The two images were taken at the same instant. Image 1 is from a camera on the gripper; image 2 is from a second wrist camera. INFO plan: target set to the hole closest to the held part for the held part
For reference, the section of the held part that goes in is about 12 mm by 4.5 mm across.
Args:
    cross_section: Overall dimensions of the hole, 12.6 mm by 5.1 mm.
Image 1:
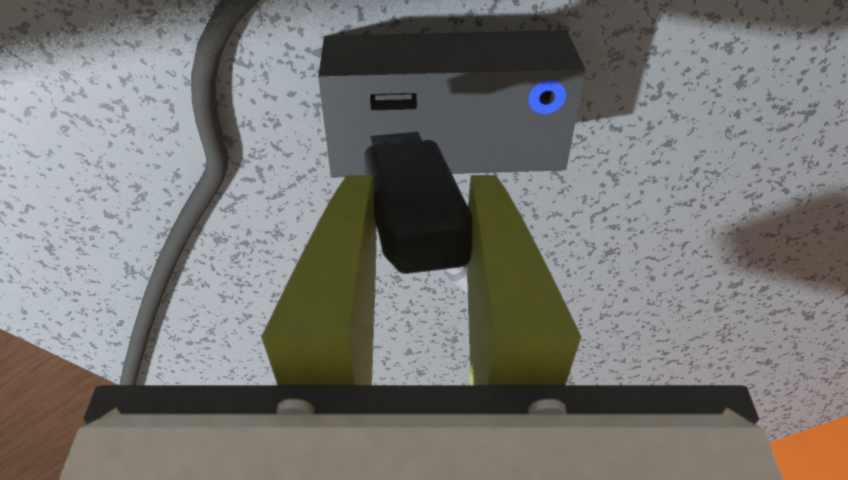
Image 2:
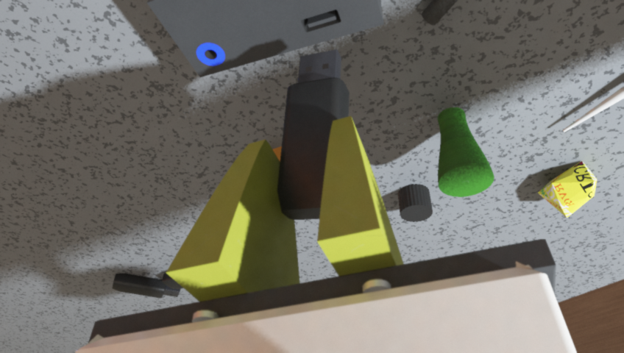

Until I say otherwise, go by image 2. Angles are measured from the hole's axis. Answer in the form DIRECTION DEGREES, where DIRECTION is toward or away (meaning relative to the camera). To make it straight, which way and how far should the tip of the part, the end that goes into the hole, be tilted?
away 13
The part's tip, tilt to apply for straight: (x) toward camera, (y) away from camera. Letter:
y
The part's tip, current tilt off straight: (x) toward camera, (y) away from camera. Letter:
x
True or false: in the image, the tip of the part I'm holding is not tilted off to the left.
True
